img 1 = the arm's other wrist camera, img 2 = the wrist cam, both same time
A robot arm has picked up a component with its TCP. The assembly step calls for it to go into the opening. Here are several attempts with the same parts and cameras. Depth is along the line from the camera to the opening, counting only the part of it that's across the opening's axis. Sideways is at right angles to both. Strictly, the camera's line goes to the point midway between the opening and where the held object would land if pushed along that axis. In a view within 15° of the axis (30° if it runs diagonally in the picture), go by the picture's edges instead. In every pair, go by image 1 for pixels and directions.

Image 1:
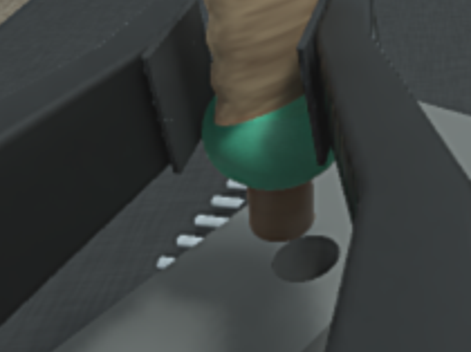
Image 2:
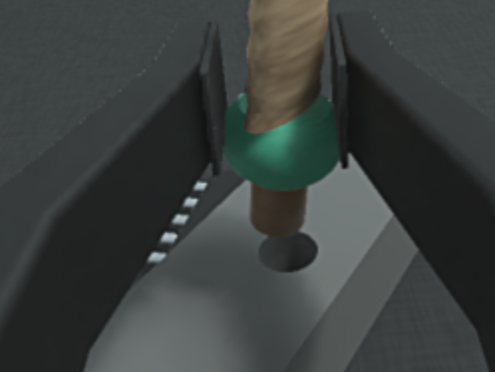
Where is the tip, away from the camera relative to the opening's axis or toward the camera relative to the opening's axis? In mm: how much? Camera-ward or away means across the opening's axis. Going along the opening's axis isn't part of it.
toward, 3.7 mm
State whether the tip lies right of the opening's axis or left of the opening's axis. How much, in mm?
left, 3.0 mm
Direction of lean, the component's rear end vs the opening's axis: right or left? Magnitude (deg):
right, 6.6°
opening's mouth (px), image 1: (306, 257)

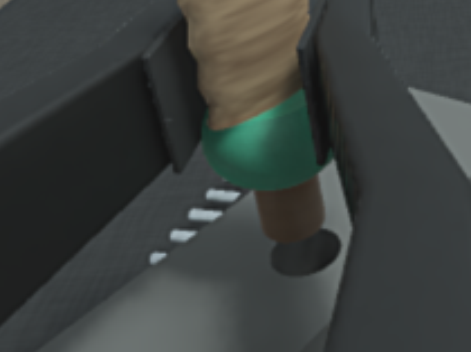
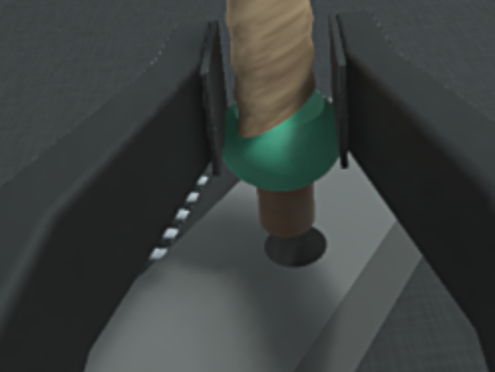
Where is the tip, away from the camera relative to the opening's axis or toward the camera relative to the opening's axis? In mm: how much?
away, 1.3 mm
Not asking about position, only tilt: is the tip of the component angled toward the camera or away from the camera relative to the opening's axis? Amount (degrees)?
0.0°
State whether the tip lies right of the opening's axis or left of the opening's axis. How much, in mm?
left, 1.0 mm
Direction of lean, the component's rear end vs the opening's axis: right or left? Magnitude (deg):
0.0°
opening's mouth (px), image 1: (305, 251)

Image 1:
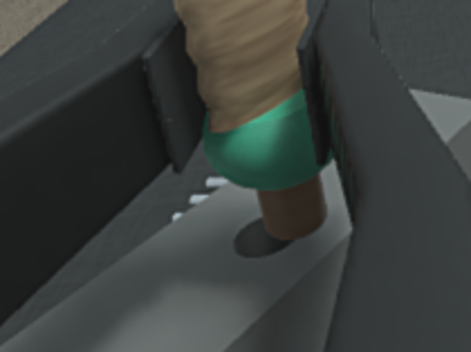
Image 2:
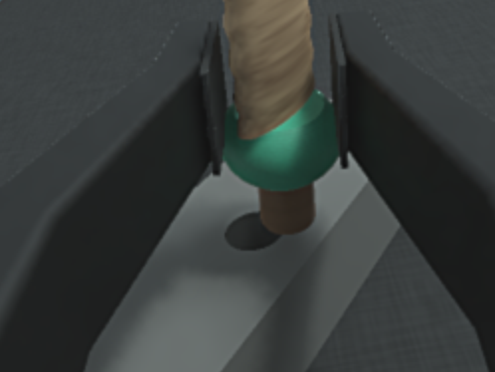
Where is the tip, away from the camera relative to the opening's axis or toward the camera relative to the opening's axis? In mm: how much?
toward, 7.4 mm
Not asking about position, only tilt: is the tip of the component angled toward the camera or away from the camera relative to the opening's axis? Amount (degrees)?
away, 5.3°
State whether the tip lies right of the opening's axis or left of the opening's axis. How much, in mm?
right, 6.2 mm
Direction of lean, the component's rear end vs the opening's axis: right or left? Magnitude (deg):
right, 2.1°
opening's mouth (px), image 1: (267, 234)

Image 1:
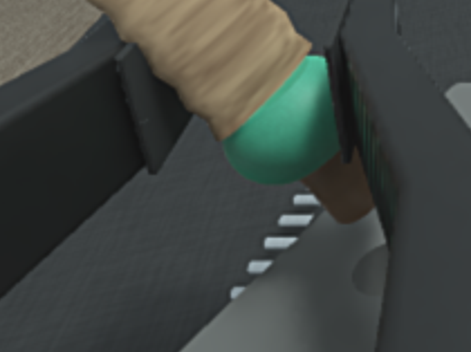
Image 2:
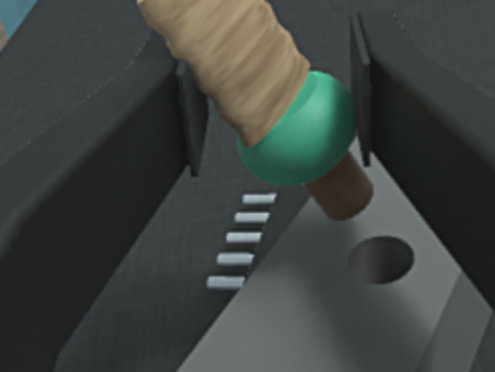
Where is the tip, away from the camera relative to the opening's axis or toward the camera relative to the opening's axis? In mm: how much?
away, 10.5 mm
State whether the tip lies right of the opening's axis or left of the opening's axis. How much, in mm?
left, 0.6 mm
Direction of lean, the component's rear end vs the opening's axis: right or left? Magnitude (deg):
left, 18.9°
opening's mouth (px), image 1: (389, 267)

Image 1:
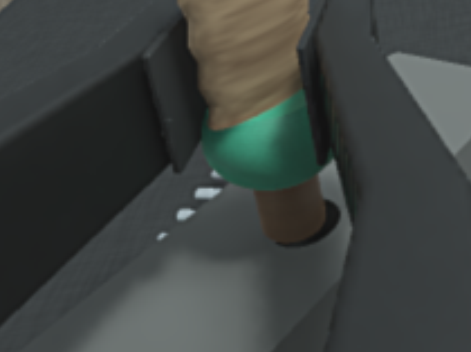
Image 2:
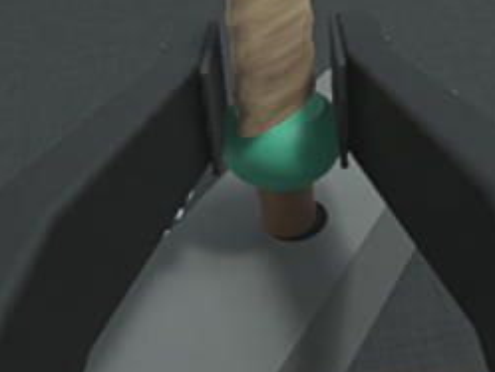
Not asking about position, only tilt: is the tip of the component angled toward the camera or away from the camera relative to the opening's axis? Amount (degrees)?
toward, 0.5°
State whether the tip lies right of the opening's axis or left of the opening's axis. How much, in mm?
left, 1.9 mm
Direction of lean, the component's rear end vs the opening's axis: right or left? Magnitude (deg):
right, 4.5°
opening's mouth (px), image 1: (305, 221)
